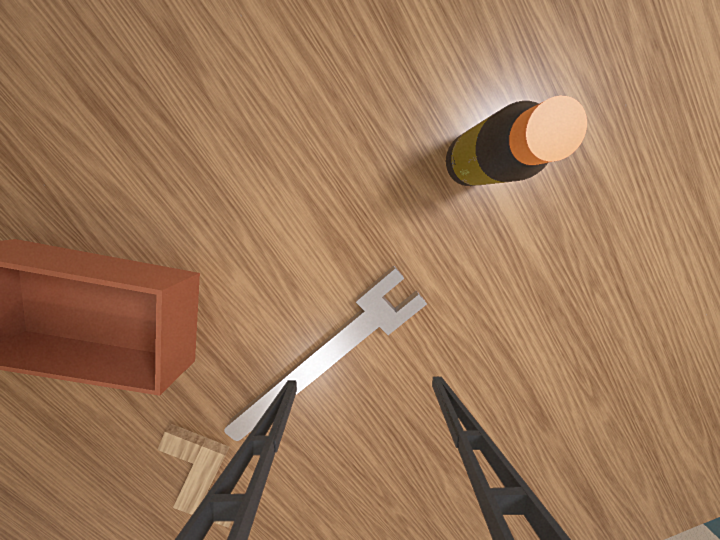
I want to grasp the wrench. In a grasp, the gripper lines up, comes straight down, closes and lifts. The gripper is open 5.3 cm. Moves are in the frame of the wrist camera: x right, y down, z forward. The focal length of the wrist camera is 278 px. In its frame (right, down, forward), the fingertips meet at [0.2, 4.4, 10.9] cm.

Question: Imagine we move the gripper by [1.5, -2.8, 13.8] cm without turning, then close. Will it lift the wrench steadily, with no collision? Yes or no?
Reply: No

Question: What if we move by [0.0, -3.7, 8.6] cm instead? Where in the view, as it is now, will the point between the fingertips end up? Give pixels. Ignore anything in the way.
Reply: [362, 280]

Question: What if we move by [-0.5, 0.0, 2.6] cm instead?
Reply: [353, 361]

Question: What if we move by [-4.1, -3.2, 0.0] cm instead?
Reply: [260, 300]

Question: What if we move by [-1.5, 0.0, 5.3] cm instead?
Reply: [338, 345]

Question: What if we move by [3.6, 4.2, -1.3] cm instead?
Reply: [468, 518]

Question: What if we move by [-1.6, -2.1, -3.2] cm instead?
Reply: [309, 354]

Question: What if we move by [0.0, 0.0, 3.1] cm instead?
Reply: [363, 358]
